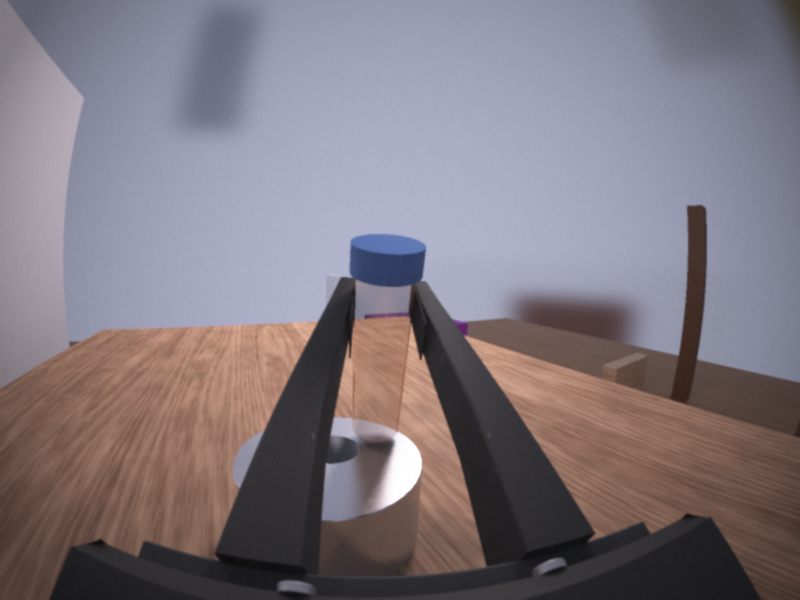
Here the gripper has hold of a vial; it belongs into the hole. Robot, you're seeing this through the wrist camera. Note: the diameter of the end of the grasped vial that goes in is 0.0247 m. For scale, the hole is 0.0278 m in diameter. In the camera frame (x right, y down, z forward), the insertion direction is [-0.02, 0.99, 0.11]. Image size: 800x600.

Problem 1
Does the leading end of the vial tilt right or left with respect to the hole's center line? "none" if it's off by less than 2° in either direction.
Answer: none

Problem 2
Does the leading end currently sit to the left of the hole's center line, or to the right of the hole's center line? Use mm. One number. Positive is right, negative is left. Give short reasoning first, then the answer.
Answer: Leading end at (375, 427), hole at (331, 448)
Gap along the axis ≈ 5.1 mm
Pushed straight in, it lands at (375, 435)
Its miss has a component of 44.1 px right
Scale that way ≈ 1.92 px/mm
Offset = 44.1 / 1.92 = 23.0 mm
Answer: 23.0

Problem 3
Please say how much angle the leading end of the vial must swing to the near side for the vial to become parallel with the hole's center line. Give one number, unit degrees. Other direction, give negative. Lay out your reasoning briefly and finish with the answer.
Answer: If it were straight, the vial would be seen about 62° from end-on
It's seen about 44° from end-on
Its top leans 62 - 44 = 18° to the near side, so its leading end points to the far side
Answer: 18

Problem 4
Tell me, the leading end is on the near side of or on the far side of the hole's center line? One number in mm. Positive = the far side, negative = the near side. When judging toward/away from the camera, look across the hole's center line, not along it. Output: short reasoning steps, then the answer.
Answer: Leading end at (375, 427), hole at (331, 448)
Gap along the axis ≈ 5.1 mm
Pushed straight in, it lands at (375, 435)
Its miss has a component of 12.8 px to the far side
Scale that way ≈ 0.95 px/mm
Offset = 12.8 / 0.95 = 13.5 mm
Answer: 13.5

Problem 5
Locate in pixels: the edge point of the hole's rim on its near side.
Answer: (330, 463)

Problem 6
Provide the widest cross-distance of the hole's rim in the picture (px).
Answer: 55

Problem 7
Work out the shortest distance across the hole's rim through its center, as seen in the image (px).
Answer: 28

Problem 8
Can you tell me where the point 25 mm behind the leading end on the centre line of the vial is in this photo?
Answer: (377, 392)

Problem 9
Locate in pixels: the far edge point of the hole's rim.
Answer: (332, 435)

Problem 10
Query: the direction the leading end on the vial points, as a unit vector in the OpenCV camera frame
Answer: [-0.09, 0.91, 0.41]
